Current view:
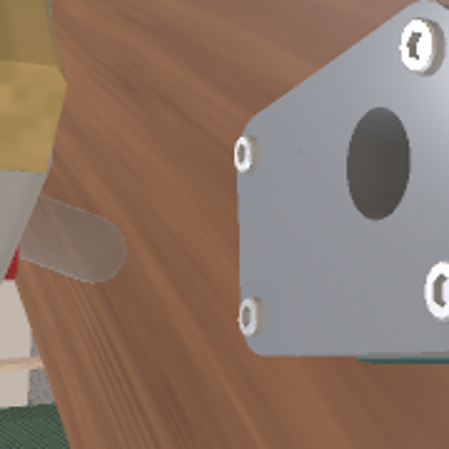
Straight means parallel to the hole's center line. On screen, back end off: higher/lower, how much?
Higher, 17°

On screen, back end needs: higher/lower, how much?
Lower, 17°

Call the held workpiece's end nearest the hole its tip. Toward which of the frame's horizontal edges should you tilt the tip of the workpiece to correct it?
Toward the top edge

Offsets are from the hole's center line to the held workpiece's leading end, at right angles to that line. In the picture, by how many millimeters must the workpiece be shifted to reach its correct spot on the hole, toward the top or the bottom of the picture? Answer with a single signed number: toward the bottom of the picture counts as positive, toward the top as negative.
-14.2 mm

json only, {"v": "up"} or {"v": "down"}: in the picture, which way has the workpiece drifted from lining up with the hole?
{"v": "down"}

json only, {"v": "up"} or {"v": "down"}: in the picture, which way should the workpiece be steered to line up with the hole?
{"v": "up"}

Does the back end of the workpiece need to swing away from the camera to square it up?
No

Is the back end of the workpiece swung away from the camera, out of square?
Yes

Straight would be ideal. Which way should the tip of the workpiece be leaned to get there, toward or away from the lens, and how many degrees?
Away from the lens, 14°

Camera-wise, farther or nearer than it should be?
Farther

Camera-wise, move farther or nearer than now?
Nearer

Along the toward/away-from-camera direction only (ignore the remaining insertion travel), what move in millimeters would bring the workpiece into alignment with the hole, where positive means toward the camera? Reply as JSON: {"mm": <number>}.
{"mm": 24.8}
